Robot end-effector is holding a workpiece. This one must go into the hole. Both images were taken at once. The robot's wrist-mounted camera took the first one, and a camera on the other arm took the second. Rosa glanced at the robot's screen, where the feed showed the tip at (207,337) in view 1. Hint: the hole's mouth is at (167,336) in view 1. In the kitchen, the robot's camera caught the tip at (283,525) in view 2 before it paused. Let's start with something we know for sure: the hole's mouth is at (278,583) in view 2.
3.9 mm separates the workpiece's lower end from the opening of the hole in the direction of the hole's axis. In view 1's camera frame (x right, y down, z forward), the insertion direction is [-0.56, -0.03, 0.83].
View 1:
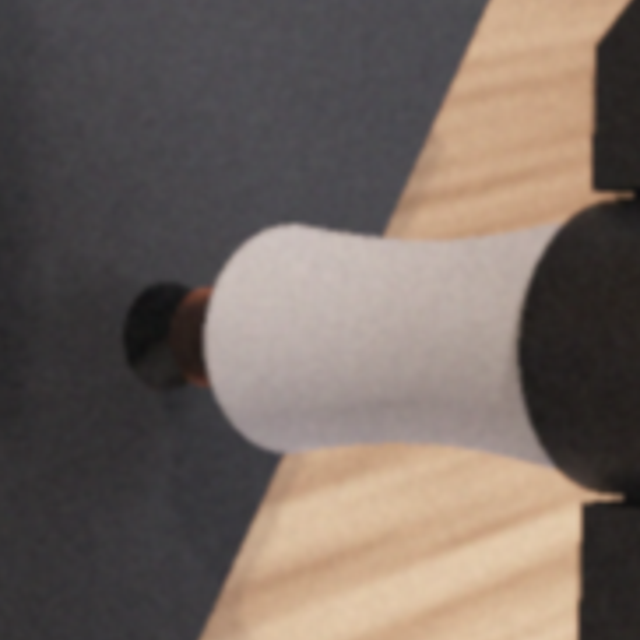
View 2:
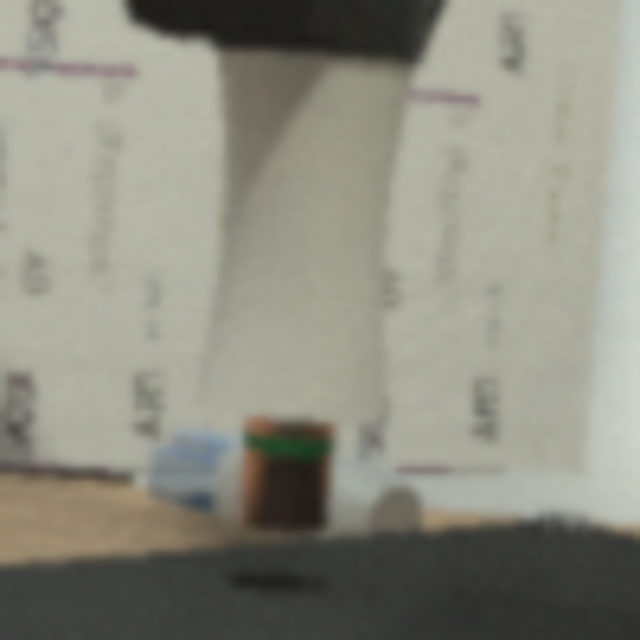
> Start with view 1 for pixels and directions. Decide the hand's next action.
It's lined up and straight, so push it straight in.
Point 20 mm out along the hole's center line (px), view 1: (391,341)
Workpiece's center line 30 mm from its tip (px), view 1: (595,346)
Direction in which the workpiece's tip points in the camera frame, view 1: [-0.56, -0.03, 0.83]
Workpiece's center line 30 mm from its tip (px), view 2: (315,80)
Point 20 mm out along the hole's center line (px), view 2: (300,289)
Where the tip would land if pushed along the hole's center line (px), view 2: (278,583)
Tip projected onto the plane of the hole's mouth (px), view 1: (167,336)
